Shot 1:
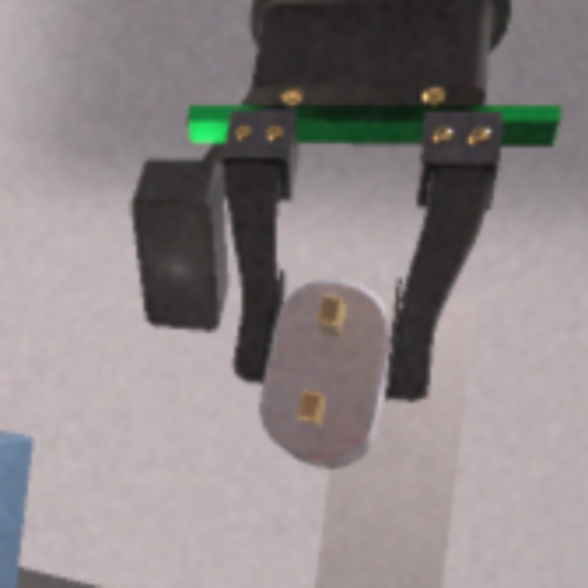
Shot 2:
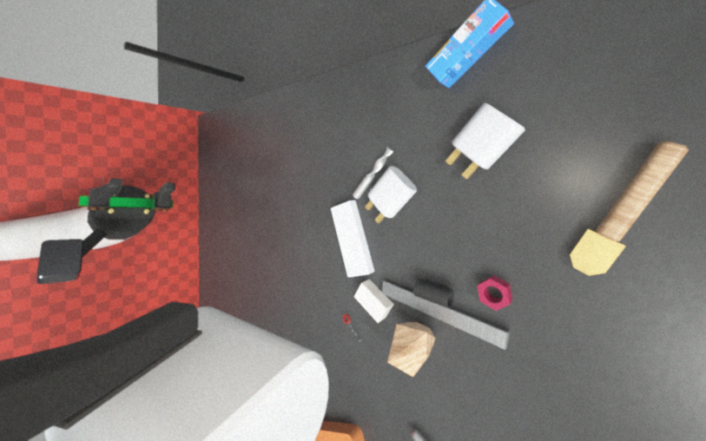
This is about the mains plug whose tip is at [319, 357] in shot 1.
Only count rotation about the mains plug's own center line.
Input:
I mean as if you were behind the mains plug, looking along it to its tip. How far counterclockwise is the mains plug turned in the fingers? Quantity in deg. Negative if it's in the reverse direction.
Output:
5.1
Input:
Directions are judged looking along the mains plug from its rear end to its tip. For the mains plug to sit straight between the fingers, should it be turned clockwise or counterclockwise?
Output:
Clockwise
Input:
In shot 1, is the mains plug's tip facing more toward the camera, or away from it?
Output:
Toward
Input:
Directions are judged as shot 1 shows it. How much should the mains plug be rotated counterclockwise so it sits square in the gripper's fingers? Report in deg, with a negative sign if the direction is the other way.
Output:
5.1
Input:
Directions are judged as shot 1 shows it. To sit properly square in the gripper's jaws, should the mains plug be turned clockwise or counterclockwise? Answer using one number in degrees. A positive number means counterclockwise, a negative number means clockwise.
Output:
5.1
